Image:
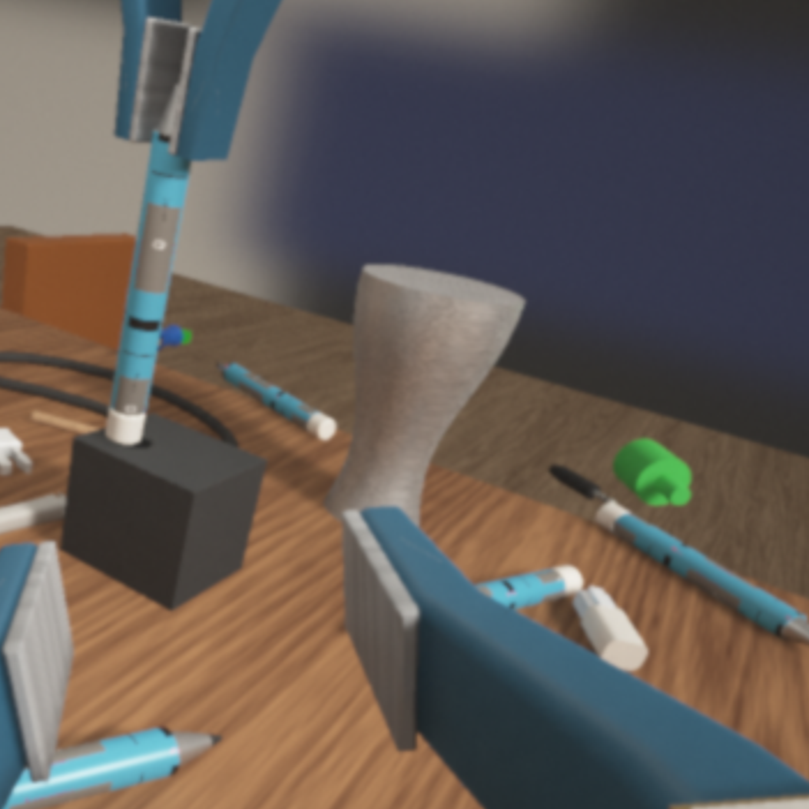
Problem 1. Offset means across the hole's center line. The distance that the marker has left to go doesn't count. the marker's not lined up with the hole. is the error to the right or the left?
to the left

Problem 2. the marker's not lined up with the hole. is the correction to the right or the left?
to the right

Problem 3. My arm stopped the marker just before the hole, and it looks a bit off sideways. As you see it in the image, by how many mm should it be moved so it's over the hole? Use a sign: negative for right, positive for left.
-3.9 mm

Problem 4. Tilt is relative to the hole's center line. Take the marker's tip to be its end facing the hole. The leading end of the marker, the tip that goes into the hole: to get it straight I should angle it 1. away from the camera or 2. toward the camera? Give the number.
2
